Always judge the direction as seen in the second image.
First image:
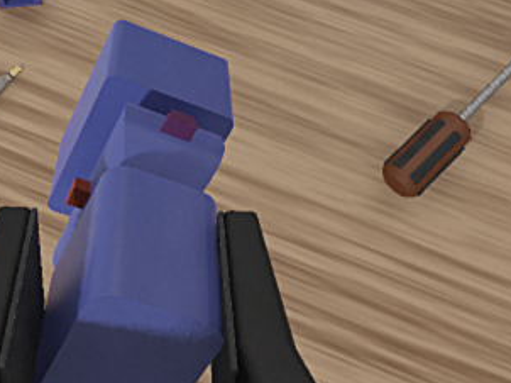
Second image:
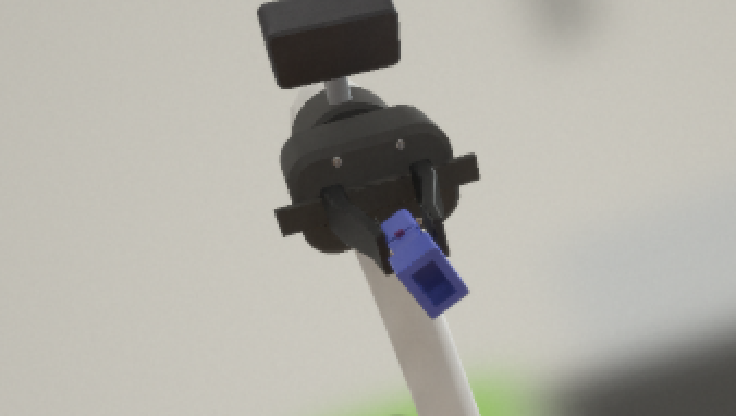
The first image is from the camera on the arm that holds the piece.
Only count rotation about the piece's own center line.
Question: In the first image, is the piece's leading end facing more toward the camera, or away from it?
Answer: Away

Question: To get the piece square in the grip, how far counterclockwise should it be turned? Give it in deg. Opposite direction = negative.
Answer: -22.0

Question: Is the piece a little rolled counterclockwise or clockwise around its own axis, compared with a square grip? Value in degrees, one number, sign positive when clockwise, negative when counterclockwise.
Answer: -22.0
